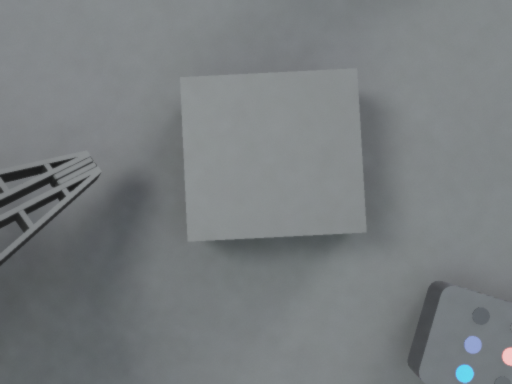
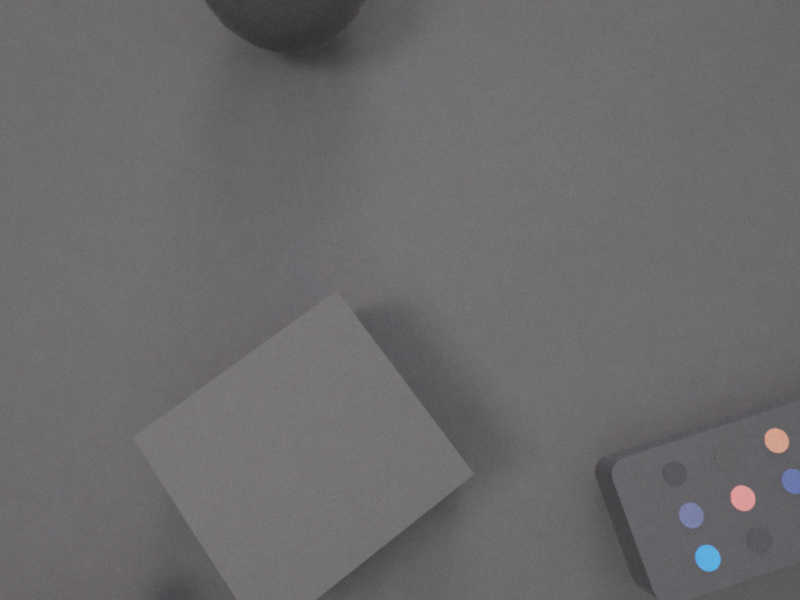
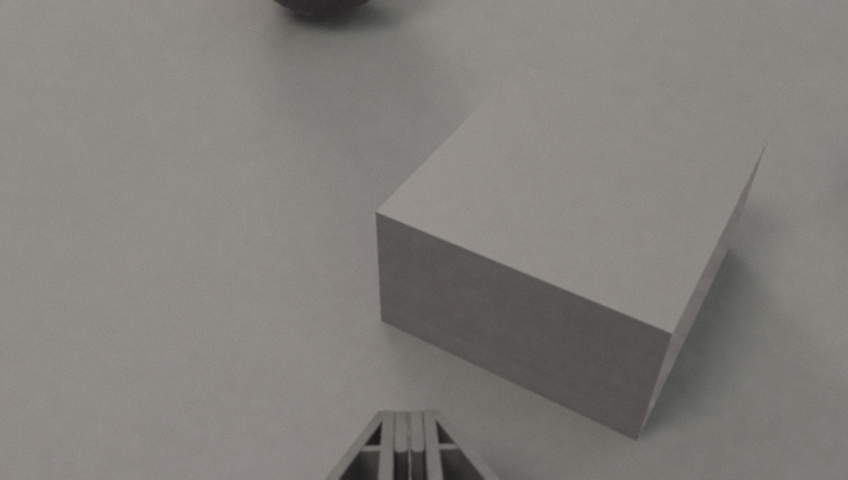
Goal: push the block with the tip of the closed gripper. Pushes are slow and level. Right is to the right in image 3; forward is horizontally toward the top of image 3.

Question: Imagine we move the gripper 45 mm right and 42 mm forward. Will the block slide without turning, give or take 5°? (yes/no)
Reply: no

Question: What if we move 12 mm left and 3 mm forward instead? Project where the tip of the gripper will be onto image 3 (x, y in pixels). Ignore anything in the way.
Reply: [337, 420]

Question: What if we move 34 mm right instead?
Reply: [613, 434]

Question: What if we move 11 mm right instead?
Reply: [476, 434]

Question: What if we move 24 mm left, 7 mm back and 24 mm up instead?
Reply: [232, 379]
